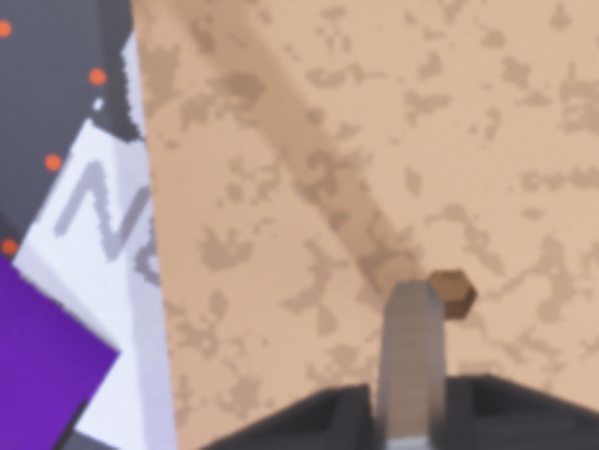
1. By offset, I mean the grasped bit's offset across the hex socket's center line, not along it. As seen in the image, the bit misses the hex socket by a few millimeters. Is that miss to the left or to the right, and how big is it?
To the left, 3.6 mm
